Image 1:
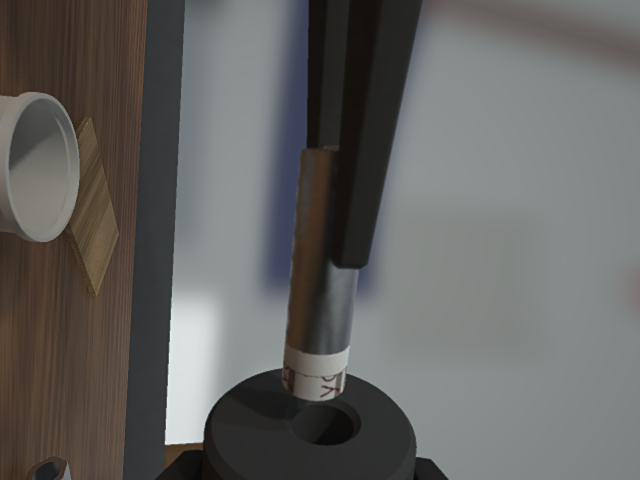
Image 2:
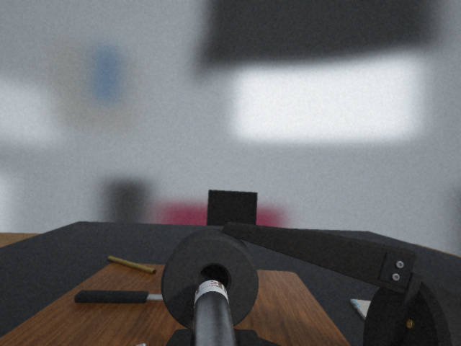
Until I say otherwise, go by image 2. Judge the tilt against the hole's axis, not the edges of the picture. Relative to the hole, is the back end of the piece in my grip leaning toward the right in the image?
Yes
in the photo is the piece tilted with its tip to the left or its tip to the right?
left
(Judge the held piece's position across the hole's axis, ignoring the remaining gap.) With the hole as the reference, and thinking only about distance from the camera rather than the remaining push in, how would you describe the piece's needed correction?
Closer to the camera
